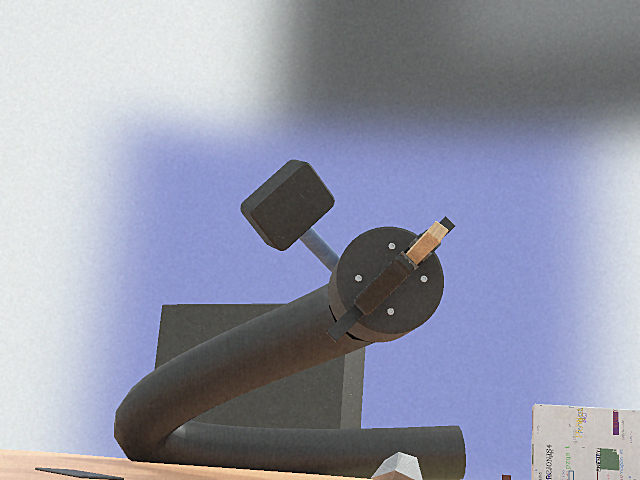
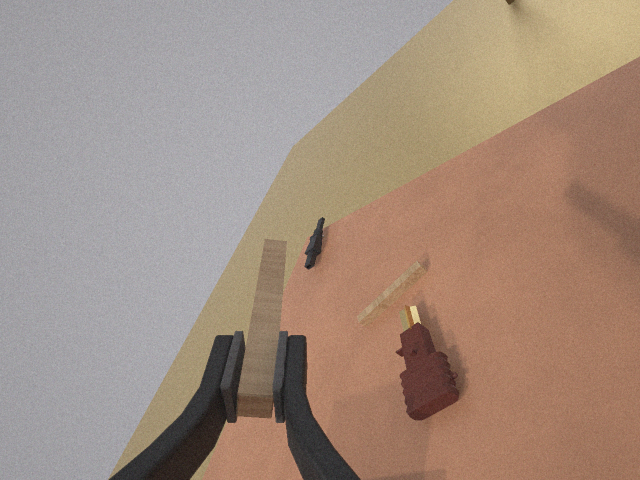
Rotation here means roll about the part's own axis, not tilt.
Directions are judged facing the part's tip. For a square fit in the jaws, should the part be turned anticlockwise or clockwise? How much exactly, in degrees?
9° clockwise

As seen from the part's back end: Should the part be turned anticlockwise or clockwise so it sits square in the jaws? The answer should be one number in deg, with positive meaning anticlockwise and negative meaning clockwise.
9

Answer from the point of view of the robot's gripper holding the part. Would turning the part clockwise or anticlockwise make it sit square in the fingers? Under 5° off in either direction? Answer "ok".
Anticlockwise

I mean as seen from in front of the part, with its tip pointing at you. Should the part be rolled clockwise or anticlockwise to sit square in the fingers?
Clockwise
